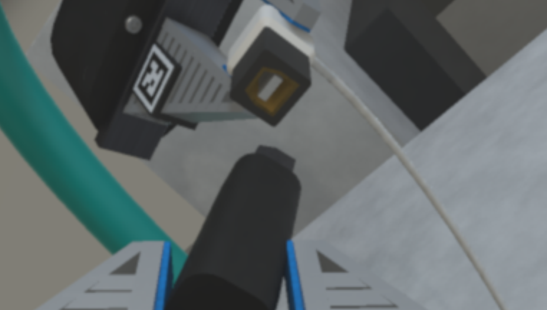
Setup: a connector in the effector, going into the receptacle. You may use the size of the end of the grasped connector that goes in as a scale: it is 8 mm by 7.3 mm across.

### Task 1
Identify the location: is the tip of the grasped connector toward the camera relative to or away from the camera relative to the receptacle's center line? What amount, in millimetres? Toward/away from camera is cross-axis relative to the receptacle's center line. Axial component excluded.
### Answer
0.0 mm
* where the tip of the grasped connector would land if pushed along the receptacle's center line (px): (269, 90)
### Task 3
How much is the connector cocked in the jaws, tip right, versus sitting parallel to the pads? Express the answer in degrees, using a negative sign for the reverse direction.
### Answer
11
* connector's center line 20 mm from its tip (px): (252, 212)
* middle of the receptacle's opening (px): (270, 90)
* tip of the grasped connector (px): (268, 166)
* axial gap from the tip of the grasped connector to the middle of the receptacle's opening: 31.0 mm
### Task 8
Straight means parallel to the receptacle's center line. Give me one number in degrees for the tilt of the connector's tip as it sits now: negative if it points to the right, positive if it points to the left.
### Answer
-7°
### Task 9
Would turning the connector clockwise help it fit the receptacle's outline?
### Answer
Yes.
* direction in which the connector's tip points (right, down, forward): [0.17, -0.52, 0.84]
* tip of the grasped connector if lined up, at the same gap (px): (268, 166)
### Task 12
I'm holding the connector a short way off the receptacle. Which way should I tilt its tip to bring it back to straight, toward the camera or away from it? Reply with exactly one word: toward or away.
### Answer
toward
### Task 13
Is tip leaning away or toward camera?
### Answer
away
